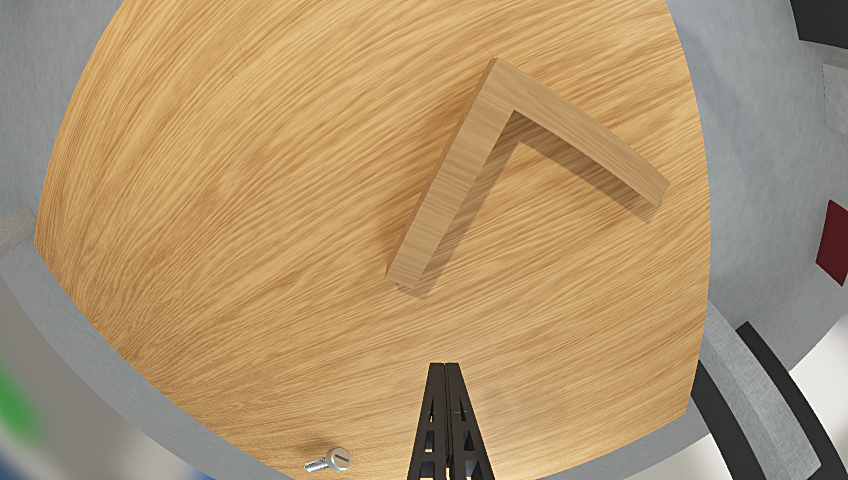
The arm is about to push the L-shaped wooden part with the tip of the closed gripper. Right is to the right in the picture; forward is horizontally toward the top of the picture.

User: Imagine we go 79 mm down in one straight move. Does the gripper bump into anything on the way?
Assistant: No
